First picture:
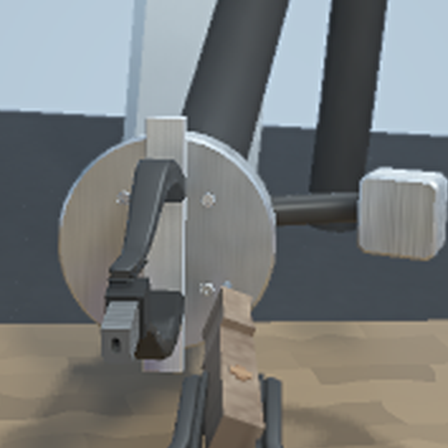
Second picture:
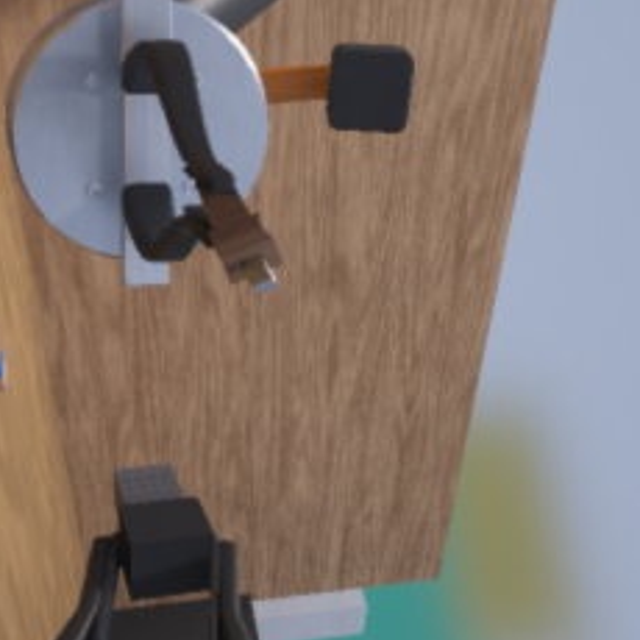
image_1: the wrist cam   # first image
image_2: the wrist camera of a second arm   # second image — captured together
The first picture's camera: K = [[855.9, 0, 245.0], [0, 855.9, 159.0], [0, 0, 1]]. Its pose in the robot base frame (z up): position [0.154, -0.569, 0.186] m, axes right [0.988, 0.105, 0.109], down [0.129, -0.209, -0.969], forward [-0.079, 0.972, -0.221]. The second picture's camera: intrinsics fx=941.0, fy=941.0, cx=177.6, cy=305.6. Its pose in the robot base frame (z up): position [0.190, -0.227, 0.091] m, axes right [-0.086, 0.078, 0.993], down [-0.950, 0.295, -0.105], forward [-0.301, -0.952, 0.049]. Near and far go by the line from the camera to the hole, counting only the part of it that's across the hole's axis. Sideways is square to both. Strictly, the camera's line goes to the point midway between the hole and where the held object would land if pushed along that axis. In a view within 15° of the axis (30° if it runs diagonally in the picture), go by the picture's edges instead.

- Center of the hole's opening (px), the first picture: [115, 345]
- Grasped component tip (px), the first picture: [224, 290]
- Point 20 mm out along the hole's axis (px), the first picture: [99, 394]
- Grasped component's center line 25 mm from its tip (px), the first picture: [228, 345]
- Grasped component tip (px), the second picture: [265, 287]
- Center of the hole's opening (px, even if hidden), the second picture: [142, 484]
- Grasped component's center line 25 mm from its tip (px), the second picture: [239, 237]
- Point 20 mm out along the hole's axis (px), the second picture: [122, 430]
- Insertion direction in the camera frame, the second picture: [0.22, 0.35, -0.91]
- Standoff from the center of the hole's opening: 18.4 mm
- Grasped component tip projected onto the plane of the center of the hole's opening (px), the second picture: [299, 323]
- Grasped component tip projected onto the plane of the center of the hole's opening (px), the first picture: [229, 251]
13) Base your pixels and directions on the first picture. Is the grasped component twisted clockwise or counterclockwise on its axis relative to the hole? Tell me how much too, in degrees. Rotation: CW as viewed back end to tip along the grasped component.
Hard to tell from this view: probably between 48° clockwise and 18° clockwise. I'd look again from closer, or from another side.
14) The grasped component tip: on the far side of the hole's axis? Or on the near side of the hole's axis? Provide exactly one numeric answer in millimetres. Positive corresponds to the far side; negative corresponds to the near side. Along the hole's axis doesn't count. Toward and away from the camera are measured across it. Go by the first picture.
-32.8
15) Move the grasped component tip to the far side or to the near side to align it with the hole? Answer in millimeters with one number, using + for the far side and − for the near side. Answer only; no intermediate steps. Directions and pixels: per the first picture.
32.8
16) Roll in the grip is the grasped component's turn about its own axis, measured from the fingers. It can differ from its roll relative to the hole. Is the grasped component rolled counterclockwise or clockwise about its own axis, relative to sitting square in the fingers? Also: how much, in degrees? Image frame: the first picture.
Unclear from this view: somewhere between 41° clockwise and 11° clockwise. I'd look again from closer, or from another side.
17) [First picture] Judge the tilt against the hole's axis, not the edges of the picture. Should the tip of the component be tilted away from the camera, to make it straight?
No
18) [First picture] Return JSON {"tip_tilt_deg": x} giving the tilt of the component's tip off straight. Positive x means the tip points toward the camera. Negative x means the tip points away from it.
{"tip_tilt_deg": -6}
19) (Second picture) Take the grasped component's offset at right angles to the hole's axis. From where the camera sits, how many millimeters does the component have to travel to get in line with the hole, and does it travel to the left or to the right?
37.4 mm, to the left
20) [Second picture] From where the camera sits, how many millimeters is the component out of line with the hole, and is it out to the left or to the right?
37.4 mm, to the right
